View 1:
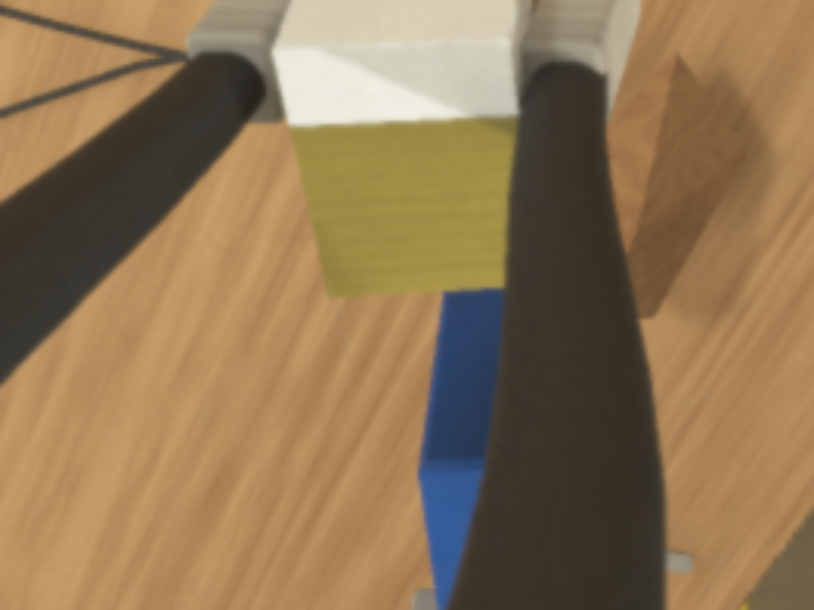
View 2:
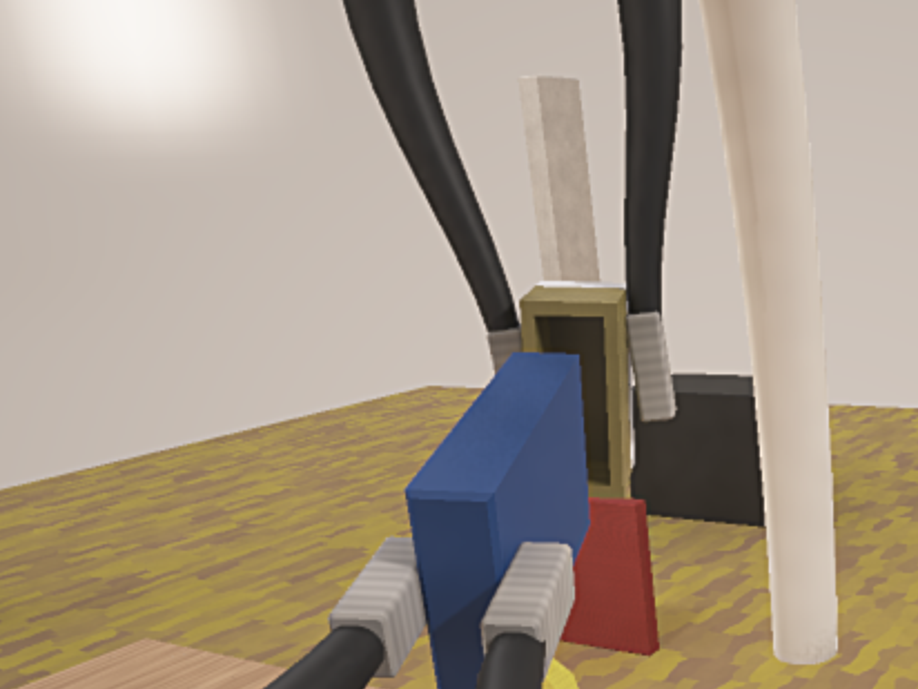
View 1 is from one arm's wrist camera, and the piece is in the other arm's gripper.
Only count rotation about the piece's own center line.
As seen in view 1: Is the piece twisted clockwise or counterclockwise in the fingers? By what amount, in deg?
0°
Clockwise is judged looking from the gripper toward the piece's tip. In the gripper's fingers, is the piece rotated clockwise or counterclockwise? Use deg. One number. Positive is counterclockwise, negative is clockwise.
0
